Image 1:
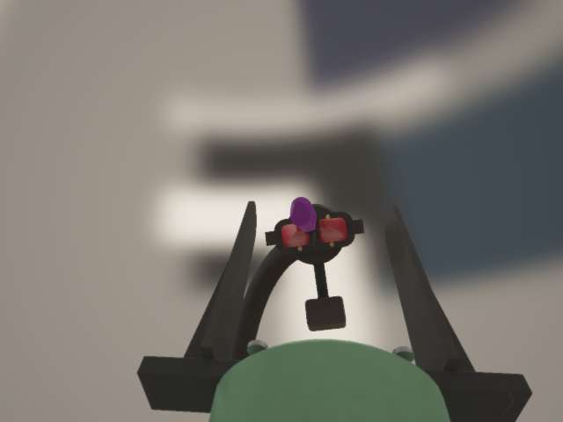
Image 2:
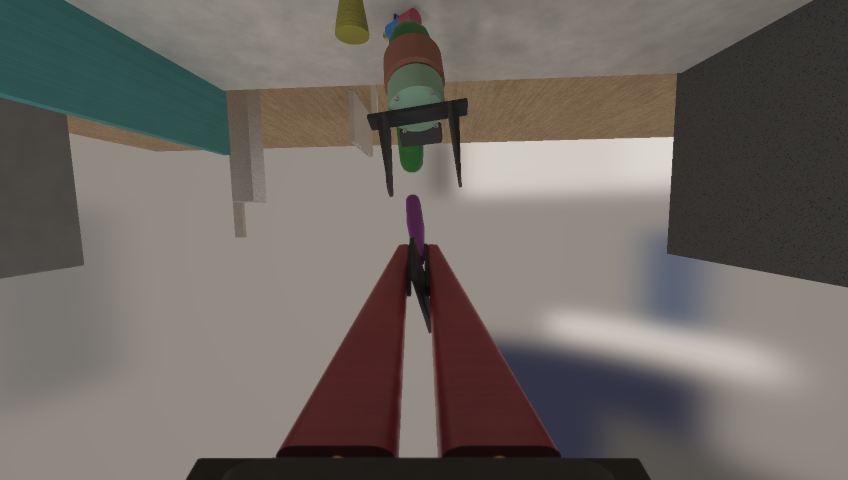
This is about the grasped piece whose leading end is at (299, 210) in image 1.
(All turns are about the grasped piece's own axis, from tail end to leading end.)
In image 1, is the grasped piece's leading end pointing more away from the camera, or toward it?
Toward
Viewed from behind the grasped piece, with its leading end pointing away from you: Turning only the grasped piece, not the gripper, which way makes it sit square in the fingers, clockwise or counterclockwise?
Clockwise
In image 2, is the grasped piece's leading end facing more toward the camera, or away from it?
Away
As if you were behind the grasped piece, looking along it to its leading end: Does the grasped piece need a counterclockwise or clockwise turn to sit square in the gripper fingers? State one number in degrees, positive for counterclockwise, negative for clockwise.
-14.7
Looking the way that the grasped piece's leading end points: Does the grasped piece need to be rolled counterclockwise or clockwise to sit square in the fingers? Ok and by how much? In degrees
Clockwise, 14.7°
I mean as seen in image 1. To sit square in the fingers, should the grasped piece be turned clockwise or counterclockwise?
Counterclockwise
